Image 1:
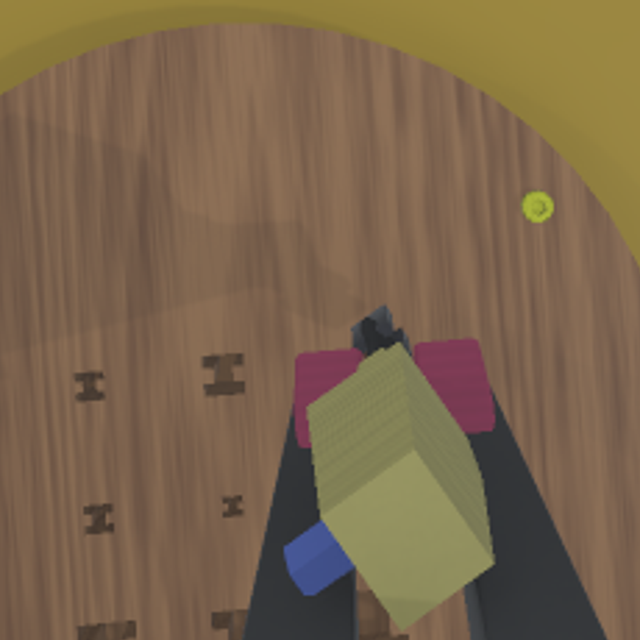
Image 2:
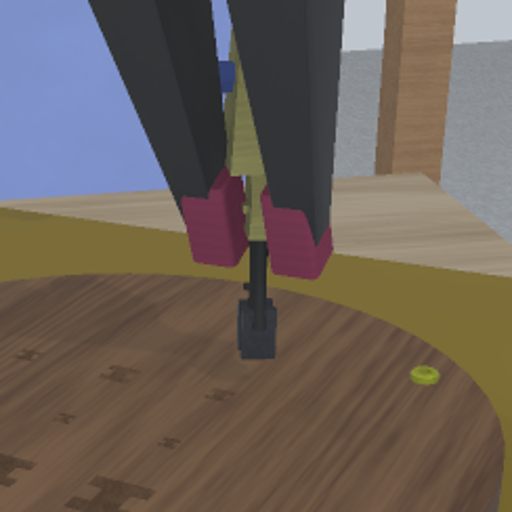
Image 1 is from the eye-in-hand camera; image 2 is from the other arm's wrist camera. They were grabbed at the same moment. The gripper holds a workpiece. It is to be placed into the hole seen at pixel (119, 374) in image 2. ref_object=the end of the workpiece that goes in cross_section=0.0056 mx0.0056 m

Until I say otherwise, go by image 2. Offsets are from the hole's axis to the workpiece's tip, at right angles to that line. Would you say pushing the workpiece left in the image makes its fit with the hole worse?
No

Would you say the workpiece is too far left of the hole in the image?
No

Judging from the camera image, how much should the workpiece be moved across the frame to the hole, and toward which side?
23 mm toward the left

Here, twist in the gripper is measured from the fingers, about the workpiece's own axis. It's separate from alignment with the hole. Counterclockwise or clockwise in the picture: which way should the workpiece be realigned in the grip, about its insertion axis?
clockwise

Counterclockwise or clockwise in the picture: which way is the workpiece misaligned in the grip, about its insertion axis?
counterclockwise

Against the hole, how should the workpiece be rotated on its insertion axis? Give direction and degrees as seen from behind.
Clockwise 31°

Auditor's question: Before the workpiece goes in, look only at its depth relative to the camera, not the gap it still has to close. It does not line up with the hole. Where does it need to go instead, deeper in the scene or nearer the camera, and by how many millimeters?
Deeper in the scene, 4 mm

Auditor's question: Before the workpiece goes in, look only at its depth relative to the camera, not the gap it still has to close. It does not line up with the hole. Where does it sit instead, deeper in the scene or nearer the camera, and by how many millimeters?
Nearer the camera, 4 mm

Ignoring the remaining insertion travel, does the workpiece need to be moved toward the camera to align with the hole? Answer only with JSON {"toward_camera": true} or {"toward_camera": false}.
{"toward_camera": false}
